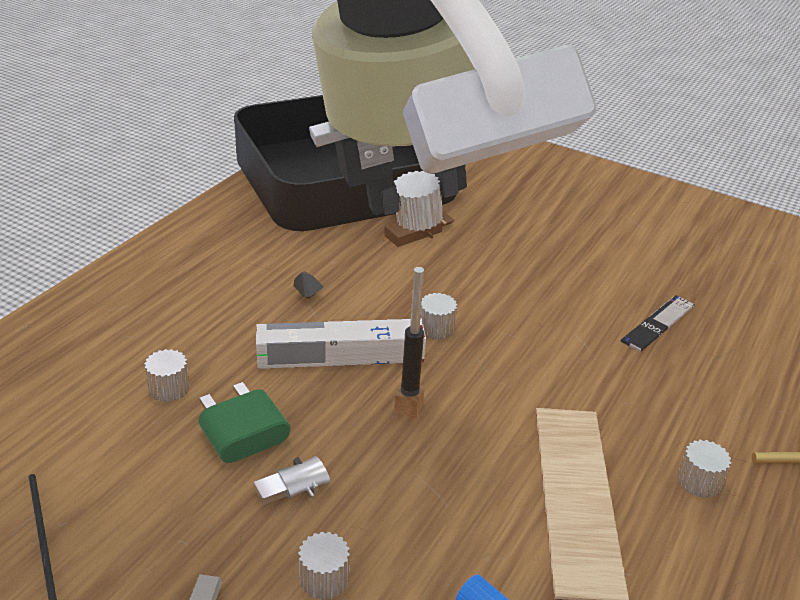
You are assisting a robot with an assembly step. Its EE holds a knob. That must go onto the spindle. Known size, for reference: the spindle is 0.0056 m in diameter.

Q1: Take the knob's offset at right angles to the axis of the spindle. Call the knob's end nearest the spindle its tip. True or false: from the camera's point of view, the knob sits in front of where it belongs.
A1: False
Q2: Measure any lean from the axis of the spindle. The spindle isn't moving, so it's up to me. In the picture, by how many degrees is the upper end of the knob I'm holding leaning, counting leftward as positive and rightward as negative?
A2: 9°
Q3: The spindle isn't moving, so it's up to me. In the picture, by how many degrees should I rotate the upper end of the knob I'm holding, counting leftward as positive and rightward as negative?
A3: -9°
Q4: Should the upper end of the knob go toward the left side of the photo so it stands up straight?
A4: No
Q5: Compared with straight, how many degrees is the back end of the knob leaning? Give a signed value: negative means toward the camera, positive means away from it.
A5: -5°
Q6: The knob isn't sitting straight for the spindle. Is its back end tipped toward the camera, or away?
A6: Toward
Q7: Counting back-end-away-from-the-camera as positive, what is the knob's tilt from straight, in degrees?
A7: -5 degrees
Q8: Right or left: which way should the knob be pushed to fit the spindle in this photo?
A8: It should be pushed to the right.
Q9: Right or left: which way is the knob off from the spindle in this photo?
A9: It's off to the left.
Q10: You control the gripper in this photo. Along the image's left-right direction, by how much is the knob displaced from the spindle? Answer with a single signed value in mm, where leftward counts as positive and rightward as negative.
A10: +1.7 mm
